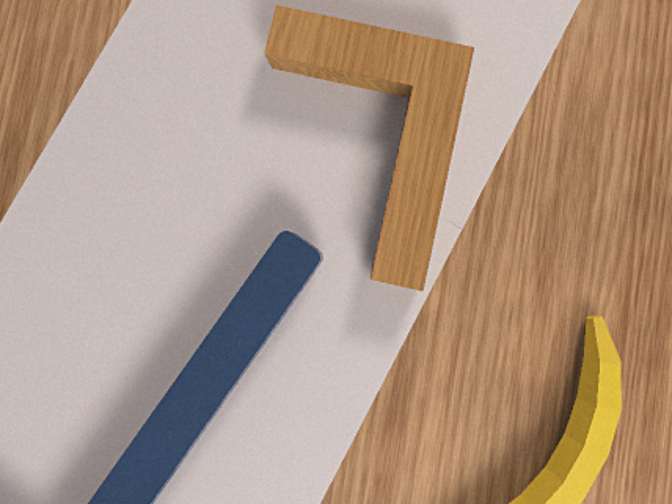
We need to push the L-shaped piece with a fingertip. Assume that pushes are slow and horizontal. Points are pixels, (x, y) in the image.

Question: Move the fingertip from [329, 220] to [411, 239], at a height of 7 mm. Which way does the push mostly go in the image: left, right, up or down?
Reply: right

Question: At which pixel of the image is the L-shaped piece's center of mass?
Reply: [391, 121]

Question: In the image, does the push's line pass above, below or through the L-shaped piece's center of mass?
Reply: Below it

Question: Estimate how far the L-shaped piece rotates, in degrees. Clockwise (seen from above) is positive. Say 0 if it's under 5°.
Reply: -17
